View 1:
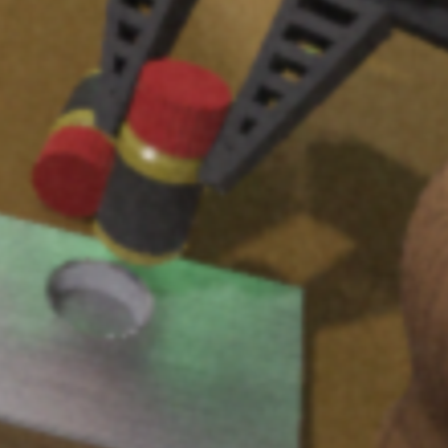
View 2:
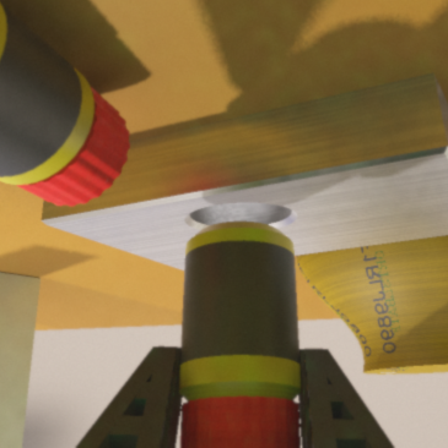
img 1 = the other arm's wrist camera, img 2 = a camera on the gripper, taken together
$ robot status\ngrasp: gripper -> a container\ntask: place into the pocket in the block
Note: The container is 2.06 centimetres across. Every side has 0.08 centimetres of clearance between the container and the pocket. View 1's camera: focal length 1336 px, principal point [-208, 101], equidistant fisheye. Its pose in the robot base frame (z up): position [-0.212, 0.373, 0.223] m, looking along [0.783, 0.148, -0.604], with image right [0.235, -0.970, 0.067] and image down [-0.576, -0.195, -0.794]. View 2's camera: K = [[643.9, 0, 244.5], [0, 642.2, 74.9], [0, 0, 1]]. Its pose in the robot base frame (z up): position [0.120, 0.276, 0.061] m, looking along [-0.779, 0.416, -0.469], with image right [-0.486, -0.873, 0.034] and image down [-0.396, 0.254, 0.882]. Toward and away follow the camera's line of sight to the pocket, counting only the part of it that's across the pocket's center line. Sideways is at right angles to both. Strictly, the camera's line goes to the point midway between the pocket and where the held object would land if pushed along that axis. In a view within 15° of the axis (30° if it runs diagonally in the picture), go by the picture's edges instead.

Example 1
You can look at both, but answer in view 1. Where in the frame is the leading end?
[136, 242]
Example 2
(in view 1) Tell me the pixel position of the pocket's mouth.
[99, 296]
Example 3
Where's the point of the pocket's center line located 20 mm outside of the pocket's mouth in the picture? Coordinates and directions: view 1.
[120, 228]
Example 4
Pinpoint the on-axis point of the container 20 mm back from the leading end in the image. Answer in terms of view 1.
[160, 167]
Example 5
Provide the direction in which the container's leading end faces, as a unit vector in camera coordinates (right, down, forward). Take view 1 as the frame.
[-0.12, 0.85, 0.52]
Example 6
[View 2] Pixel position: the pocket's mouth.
[241, 219]
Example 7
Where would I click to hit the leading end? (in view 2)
[239, 237]
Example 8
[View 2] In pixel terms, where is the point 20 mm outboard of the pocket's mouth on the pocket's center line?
[244, 317]
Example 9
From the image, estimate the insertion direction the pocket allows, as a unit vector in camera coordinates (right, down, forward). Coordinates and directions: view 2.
[-0.03, -0.88, 0.47]
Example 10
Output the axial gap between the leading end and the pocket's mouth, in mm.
7.1
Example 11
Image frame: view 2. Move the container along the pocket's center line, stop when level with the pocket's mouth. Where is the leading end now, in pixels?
[238, 201]
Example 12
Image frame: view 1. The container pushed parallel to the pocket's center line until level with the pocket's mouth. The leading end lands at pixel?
[128, 265]
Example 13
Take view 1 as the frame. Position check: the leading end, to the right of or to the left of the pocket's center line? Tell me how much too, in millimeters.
4.2 mm right
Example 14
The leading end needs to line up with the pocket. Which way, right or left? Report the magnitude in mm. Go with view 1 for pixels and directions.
4.2 mm left
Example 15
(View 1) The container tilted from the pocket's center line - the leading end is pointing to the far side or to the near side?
near side
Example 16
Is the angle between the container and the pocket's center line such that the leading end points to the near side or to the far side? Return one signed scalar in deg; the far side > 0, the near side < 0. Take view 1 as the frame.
-7
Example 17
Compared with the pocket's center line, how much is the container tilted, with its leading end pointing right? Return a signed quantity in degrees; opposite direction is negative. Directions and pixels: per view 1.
-1
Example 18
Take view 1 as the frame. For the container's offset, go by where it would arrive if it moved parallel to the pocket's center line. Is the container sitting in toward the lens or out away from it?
out
